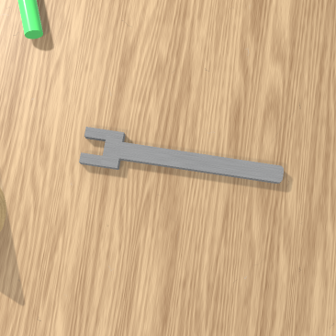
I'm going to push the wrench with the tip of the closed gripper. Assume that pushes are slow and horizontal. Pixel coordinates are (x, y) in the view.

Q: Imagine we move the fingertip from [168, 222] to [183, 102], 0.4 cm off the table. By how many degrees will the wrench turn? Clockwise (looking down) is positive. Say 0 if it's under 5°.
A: -36
